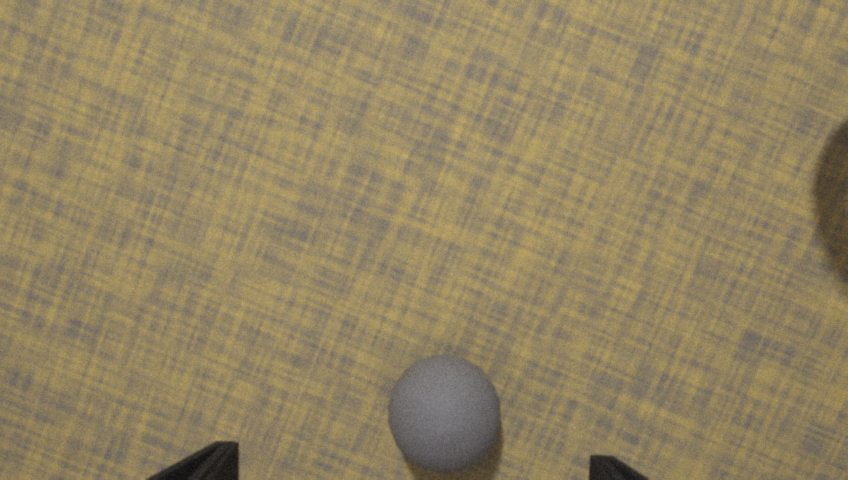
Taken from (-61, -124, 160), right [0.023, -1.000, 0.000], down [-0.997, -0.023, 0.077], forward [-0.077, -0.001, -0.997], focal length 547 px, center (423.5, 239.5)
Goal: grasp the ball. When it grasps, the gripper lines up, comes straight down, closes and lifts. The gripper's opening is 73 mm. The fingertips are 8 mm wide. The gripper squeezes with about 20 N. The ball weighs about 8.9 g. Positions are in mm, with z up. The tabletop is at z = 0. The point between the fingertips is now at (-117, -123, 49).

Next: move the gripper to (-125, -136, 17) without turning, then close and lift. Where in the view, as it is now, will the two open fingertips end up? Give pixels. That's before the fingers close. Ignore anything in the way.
(326, 432) and (597, 442)

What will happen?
It's held firmly, and lifts cleanly.
